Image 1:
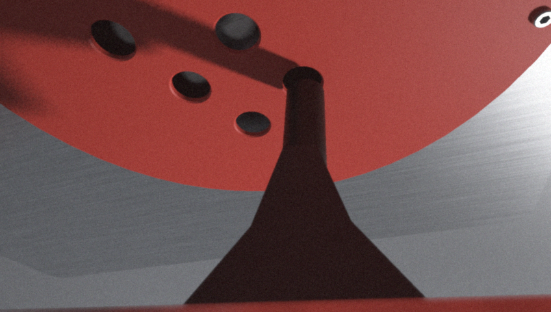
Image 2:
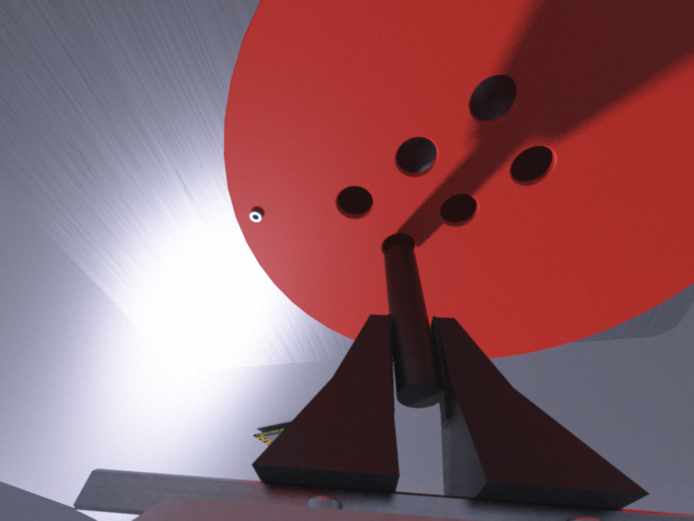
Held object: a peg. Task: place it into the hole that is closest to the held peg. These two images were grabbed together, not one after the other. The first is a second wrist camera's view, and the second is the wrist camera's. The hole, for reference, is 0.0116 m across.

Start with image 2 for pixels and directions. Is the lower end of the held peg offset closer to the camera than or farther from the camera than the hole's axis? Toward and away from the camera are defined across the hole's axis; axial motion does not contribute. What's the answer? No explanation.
Farther
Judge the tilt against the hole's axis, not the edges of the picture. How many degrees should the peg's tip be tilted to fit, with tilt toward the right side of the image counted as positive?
2°
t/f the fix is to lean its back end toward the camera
false
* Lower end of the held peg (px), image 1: (305, 94)
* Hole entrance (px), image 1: (302, 83)
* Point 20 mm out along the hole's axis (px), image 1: (304, 135)
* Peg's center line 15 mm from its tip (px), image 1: (304, 132)
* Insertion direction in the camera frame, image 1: [0.02, -0.78, 0.62]
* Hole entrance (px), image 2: (398, 247)
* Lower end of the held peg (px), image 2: (399, 257)
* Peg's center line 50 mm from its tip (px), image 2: (419, 394)
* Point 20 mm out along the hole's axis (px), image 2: (402, 288)
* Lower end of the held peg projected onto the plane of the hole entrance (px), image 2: (398, 248)
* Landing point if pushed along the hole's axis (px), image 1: (304, 83)
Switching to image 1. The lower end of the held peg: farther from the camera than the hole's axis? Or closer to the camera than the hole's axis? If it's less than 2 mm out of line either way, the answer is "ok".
ok
